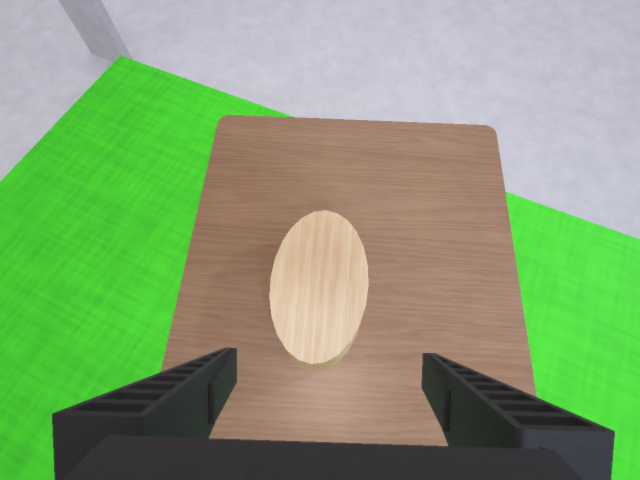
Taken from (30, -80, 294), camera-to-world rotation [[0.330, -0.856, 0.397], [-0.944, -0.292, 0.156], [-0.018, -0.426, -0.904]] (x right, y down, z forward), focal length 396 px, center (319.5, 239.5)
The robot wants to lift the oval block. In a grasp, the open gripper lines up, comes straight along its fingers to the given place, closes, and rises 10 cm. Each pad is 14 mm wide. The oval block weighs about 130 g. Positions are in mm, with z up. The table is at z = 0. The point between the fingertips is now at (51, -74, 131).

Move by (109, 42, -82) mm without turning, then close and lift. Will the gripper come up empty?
Yes.
